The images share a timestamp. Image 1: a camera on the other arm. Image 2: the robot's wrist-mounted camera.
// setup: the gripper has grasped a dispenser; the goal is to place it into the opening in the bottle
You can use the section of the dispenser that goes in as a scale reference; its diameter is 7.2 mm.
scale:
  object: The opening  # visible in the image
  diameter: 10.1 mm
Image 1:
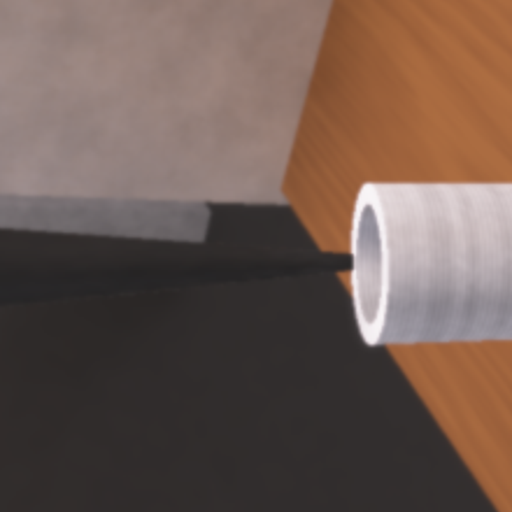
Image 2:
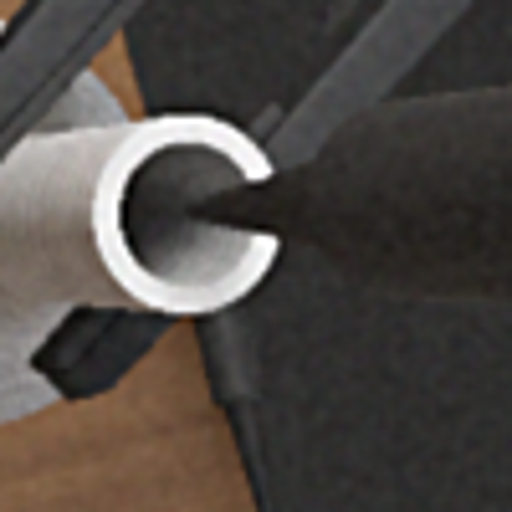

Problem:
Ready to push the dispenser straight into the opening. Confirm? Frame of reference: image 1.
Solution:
Yes. It's lined up and straight, so push it straight in.
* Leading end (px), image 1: (353, 262)
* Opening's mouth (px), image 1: (368, 264)
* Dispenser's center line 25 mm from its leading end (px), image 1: (34, 267)
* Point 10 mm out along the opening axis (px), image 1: (247, 266)
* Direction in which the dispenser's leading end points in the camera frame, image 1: [0.97, -0.02, 0.26]
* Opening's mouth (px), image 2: (188, 214)
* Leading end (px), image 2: (194, 209)
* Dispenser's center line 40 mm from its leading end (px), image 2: (440, 198)
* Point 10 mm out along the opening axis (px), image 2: (239, 212)
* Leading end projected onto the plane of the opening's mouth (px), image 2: (188, 210)
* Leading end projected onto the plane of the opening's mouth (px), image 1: (369, 261)
